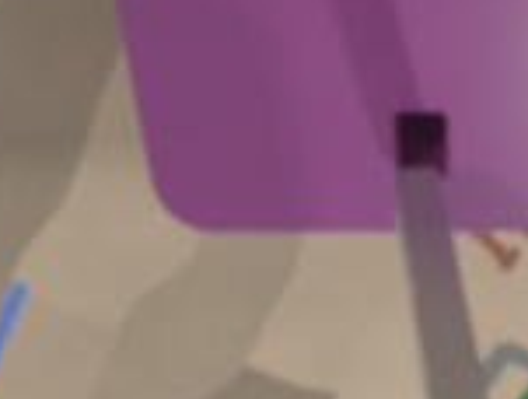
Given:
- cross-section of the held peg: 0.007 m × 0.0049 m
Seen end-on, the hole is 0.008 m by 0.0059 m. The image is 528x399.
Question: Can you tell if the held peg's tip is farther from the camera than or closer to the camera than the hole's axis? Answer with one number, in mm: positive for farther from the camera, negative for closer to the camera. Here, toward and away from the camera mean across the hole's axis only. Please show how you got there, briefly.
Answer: Tip at (416, 195), hole at (421, 146)
Gap along the axis ≈ 7.7 mm
Pushed straight in, it lands at (418, 160)
Its miss has a component of 15.1 px farther from the camera
Scale that way ≈ 7.94 px/mm
Offset = 15.1 / 7.94 = 1.9 mm
Final answer: 1.9
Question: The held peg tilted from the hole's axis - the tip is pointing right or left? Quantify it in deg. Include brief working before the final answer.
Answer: Tip at (416, 195)
30 mm back along its center line: (447, 357)
If it were straight, that would be at (405, 359)
The difference has a component of 41.4 px right
At about 10.75 px/mm, that's 41.4 / 10.75 = 3.9 mm
Its rear end leans asin(3.9 / 30) = 7° that way, so its tip points left
Final answer: left, 7 degrees
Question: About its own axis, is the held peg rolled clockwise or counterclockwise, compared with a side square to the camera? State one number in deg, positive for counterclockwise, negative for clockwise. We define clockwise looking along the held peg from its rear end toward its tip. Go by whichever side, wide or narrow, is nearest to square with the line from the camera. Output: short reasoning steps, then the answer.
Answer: Across its tip, its midline runs from (397, 196) to (435, 194)
Square to the camera, that would run from (397, 198) to (435, 192)
So it's rolled about 7° clockwise
Final answer: -7
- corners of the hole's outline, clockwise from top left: (393, 113), (446, 113), (448, 177), (397, 177)
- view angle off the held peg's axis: 30 degrees
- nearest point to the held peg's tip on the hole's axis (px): (419, 180)
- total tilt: 7 degrees
